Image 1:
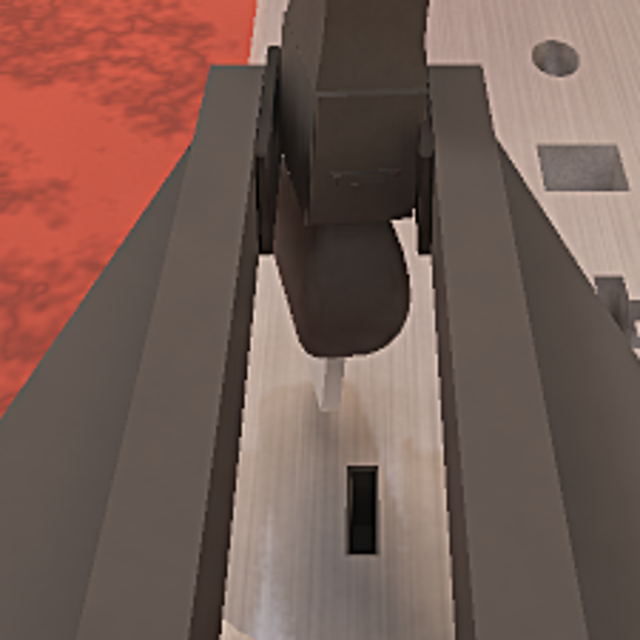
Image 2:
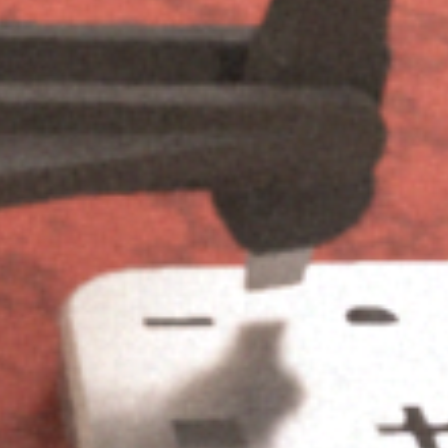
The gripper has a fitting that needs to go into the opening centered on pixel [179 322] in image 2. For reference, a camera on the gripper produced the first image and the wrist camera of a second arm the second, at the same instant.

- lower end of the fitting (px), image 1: [320, 379]
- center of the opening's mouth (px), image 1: [362, 509]
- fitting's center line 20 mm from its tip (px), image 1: [339, 185]
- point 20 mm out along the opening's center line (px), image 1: [362, 312]
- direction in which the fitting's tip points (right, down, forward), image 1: [-0.09, 0.88, 0.46]
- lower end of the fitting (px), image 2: [272, 287]
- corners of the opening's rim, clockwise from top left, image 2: [144, 318], [211, 317], [214, 325], [146, 327]
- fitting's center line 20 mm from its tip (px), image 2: [302, 141]
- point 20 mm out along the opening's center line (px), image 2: [194, 170]
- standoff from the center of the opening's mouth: 2.5 mm
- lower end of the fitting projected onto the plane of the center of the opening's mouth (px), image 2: [270, 305]
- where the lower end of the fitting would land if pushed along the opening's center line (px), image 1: [321, 401]
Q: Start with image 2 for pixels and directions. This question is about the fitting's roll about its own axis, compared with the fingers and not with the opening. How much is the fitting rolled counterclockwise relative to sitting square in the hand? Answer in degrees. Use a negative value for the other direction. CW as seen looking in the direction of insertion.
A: 13.4
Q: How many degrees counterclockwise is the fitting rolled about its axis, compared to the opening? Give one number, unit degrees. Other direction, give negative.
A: 13.3
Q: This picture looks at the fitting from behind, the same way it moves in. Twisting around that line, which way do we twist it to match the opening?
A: Clockwise.
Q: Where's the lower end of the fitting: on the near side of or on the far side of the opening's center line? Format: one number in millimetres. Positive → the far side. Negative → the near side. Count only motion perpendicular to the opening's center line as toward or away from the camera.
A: 6.2
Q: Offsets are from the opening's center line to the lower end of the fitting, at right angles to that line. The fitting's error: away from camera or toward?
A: Away from the camera.
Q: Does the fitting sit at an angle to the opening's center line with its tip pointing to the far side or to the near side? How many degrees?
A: 4.8° to the far side
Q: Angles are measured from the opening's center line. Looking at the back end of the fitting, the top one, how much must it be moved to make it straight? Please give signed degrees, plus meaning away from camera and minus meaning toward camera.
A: +4.8°
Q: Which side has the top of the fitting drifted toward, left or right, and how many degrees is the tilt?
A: Right, 2.5°
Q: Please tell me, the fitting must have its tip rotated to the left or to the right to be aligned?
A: To the right.
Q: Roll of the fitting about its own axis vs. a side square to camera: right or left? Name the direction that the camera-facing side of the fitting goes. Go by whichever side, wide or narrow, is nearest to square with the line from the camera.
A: right
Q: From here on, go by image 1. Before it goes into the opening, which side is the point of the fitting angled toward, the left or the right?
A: It's angled toward the left.
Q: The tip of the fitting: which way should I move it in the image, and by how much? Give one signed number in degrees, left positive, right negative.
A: -5.3°
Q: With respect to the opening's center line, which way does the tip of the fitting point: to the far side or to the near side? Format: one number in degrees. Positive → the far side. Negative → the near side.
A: -1.2
